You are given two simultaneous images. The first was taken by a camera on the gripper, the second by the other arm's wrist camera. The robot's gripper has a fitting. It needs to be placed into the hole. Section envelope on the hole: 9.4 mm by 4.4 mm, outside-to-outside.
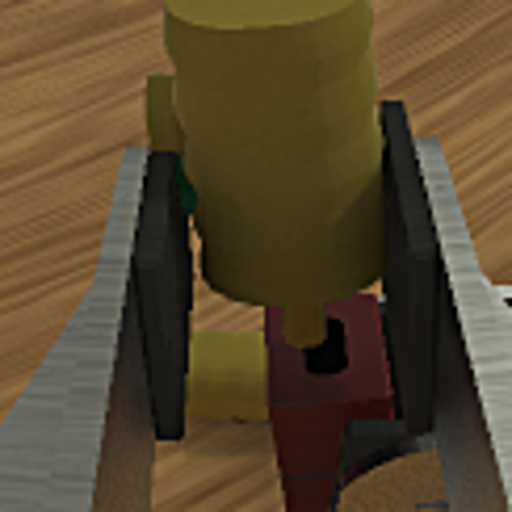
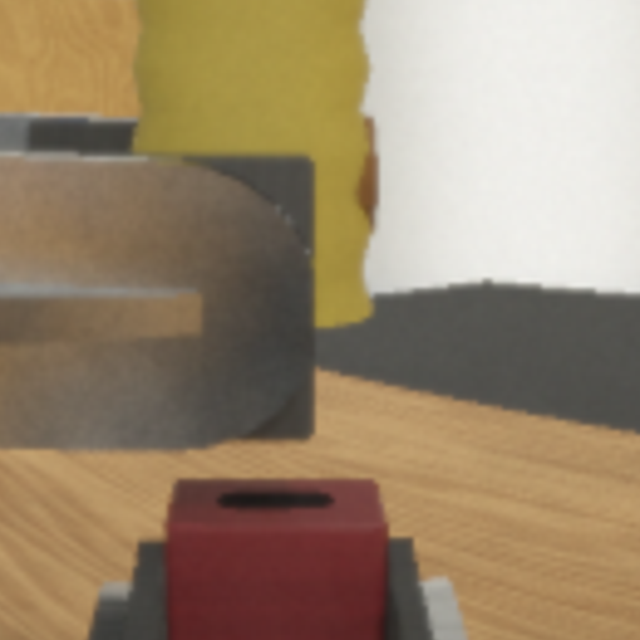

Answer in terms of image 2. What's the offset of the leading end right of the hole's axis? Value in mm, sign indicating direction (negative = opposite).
-1.7
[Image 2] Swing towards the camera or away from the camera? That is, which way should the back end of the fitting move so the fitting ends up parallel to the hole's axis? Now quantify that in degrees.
0.0 deg
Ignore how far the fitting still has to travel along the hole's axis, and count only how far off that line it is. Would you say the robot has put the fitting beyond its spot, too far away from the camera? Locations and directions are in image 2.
Yes
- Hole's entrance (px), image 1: (324, 345)
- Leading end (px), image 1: (304, 319)
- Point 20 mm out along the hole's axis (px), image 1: (307, 202)
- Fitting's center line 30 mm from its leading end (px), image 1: (274, 77)
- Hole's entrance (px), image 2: (275, 500)
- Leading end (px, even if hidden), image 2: (253, 429)
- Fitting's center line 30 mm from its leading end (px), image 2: (251, 69)
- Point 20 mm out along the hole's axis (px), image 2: (273, 265)
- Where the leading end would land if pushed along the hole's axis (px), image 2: (254, 494)
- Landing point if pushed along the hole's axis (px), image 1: (309, 357)
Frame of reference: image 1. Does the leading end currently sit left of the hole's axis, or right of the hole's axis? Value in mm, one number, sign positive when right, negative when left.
-1.6
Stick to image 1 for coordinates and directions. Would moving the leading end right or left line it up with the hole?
Right
